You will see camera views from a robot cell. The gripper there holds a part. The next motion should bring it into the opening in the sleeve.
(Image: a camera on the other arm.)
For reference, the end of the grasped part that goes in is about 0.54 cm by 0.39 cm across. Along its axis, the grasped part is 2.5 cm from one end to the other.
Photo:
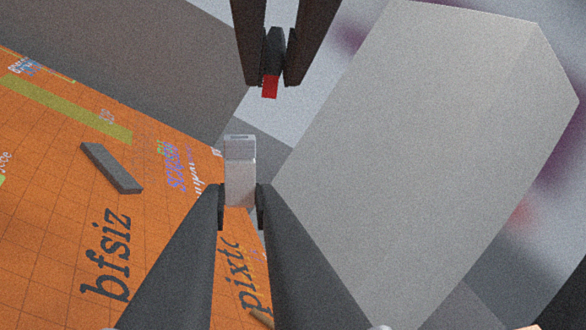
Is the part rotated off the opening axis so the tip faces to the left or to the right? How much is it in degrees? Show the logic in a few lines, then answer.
Tip at [268, 98]
20 mm back along its center line: [275, 41]
If it were straight, that would be at [268, 40]
The difference has a component of 6.4 px to the right
At about 2.9 px/mm, that's 6.4 / 2.9 = 2.2 mm
Its rear end leans asin(2.2 / 20) = 6° that way, so its tip points to the left
Answer: 6° left

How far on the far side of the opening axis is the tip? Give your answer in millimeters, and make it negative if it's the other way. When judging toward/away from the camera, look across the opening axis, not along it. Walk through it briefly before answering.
Tip at [268, 98], opening at [239, 137]
Gap along the axis ≈ 12.0 mm
Pushed straight in, it lands at [268, 132]
Its miss has a component of 5.3 px further from the camera
Scale that way ≈ 0.56 px/mm
Offset = 5.3 / 0.56 = 9.5 mm
Answer: 9.5

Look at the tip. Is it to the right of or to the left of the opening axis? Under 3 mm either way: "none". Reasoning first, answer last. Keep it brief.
Tip at [268, 98], opening at [239, 137]
Gap along the axis ≈ 12.0 mm
Pushed straight in, it lands at [268, 132]
Its miss has a component of 28.6 px to the right
Scale that way ≈ 2.92 px/mm
Offset = 28.6 / 2.92 = 9.8 mm
Answer: Right
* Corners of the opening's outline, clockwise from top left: [230, 135], [248, 135], [248, 138], [230, 138]
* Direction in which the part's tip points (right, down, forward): [-0.11, 0.96, 0.24]
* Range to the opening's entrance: 13.1 cm
